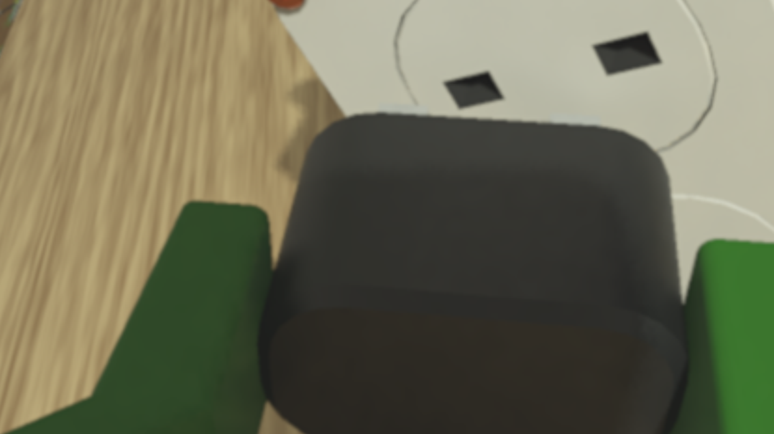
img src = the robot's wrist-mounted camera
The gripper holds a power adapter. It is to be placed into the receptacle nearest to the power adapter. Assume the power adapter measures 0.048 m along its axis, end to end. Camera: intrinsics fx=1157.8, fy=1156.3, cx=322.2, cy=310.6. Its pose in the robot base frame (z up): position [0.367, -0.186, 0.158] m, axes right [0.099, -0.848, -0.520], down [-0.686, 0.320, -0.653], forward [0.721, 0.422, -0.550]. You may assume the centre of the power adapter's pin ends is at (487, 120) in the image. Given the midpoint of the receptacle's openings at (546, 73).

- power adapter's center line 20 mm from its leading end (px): (479, 216)
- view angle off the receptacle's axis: 42.0°
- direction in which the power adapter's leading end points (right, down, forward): [0.15, -0.69, 0.71]
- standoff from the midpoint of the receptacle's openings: 5 mm
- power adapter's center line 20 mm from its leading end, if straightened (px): (440, 228)
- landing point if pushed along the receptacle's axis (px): (499, 93)

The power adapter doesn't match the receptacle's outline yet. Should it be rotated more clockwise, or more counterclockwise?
It should be rotated more counterclockwise.

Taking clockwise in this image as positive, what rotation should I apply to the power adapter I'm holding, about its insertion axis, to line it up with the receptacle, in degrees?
-29.8°

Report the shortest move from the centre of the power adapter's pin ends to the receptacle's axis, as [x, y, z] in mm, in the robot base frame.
[-2.5, -7.3, 1.4]

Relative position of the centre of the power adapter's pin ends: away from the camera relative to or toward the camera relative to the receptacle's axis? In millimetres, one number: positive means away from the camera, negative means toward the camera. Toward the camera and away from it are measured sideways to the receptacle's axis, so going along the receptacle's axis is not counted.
6

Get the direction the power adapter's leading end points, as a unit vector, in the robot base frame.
[1.00, -0.05, -0.02]

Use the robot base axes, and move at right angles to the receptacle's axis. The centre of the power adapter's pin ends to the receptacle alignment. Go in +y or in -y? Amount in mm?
7 mm -y

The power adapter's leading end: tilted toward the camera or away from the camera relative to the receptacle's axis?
away

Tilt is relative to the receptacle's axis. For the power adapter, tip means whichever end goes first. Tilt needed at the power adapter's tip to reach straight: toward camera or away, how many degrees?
Toward, 11.9°

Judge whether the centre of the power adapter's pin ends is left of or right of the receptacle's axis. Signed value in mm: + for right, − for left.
-5

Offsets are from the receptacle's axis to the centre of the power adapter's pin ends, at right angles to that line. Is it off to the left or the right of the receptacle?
left

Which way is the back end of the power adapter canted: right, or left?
It's canted right.

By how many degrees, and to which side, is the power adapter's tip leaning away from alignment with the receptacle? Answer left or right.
10.9 degrees, left
